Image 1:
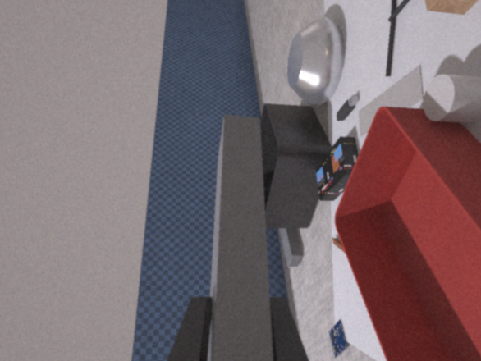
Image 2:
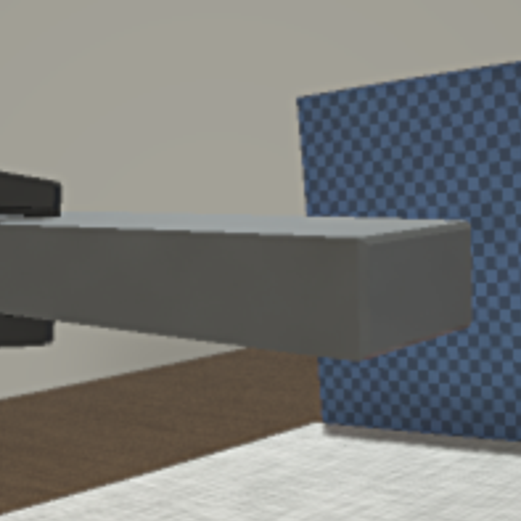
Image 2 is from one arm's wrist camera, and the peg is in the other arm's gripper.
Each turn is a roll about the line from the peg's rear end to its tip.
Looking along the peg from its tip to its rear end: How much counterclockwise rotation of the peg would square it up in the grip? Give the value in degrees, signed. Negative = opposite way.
-8
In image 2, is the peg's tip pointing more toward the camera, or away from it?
toward
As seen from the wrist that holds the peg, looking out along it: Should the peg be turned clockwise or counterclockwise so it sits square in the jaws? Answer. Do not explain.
counterclockwise
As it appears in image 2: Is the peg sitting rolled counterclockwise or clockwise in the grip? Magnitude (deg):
8° counterclockwise
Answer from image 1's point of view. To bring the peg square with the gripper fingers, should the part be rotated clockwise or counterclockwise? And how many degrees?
8° counterclockwise
